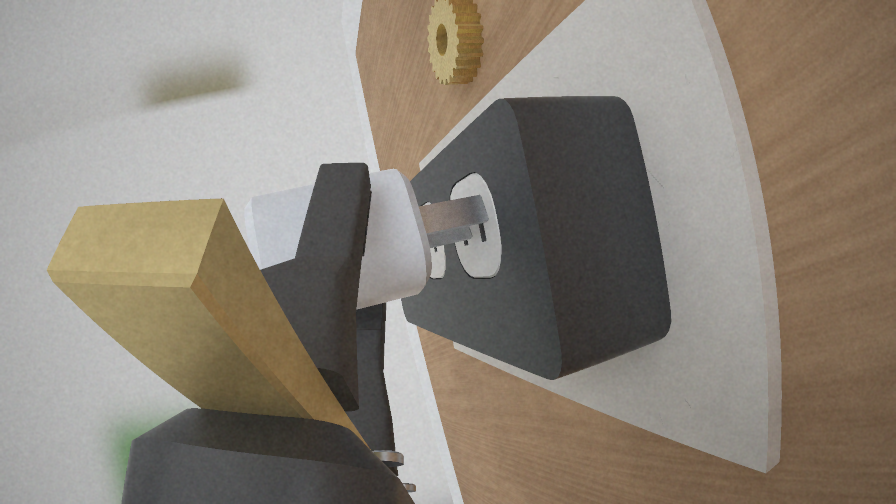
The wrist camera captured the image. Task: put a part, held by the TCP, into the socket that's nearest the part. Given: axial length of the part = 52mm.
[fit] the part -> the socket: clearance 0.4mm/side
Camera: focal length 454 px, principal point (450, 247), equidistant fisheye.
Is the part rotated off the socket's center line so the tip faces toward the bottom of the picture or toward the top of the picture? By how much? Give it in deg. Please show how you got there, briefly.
Tip at (476, 217)
50 mm back along its center line: (265, 263)
If it were straight, that would be at (264, 254)
The difference has a component of 9.1 px toward the bottom of the picture
At about 4.6 px/mm, that's 9.1 / 4.6 = 2.0 mm
Its tail end leans asin(2.0 / 50) = 2° that way, so its tip points toward the top of the picture
So: up, 2°
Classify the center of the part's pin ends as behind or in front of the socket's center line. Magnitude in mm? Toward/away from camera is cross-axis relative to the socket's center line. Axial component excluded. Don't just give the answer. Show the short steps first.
Tip at (476, 217), socket at (472, 228)
Gap along the axis ≈ 0.3 mm
Pushed straight in, it lands at (477, 217)
Its miss has a component of 7.1 px toward the viewer
Scale that way ≈ 1.48 px/mm
Offset = 7.1 / 1.48 = 4.8 mm
So: in front, 4.8 mm
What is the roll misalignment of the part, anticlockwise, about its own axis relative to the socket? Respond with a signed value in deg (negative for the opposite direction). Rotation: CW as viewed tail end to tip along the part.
13
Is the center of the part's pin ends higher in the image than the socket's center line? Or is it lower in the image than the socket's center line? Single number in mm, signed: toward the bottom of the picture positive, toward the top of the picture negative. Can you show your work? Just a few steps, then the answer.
Tip at (476, 217), socket at (472, 228)
Gap along the axis ≈ 0.3 mm
Pushed straight in, it lands at (477, 217)
Its miss has a component of 9.5 px toward the top of the picture
Scale that way ≈ 4.08 px/mm
Offset = 9.5 / 4.08 = 2.3 mm
So: -2.3
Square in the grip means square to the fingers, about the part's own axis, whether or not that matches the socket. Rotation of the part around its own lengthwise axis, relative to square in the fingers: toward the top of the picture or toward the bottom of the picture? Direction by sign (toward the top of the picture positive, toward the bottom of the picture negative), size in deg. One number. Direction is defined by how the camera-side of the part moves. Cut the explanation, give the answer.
-23
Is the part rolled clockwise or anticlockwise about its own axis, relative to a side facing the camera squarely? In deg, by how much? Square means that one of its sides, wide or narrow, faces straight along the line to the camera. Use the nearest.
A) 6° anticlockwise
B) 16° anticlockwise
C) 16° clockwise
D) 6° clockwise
B
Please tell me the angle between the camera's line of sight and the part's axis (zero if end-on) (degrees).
68°
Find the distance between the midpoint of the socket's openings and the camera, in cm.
11.4 cm
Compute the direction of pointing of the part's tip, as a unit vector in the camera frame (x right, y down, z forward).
[0.93, -0.21, 0.31]
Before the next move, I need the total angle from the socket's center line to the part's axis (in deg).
2°
